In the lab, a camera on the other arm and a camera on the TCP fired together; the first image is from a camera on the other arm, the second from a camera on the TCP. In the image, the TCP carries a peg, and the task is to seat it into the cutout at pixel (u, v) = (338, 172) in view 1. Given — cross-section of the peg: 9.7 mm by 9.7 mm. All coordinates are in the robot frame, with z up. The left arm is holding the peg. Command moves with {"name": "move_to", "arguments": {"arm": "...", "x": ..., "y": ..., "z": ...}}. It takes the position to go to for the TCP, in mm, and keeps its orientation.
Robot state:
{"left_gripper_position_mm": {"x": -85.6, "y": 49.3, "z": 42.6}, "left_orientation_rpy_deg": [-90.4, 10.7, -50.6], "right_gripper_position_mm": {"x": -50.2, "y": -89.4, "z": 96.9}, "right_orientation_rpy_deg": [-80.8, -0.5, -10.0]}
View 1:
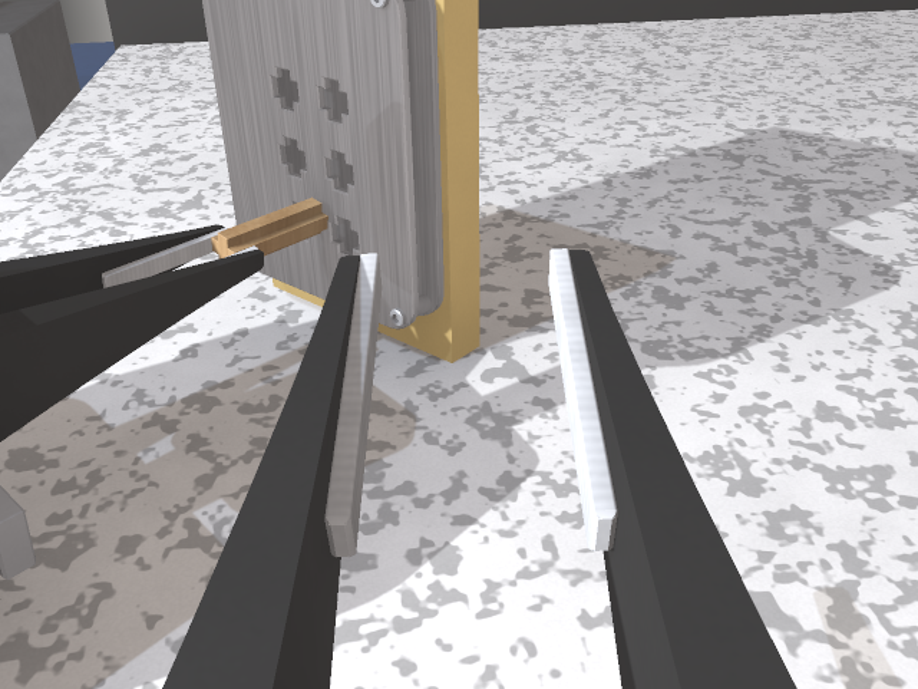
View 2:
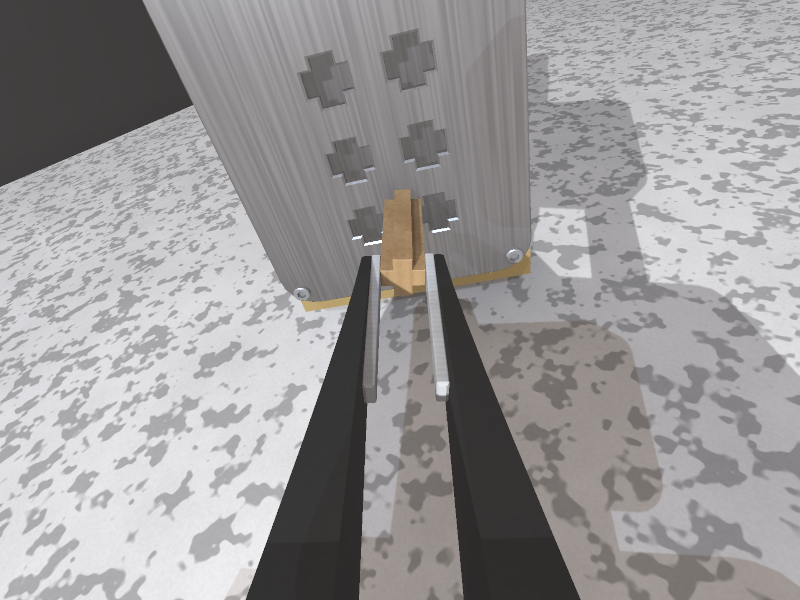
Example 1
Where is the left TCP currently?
{"x": -85.6, "y": 49.3, "z": 42.6}
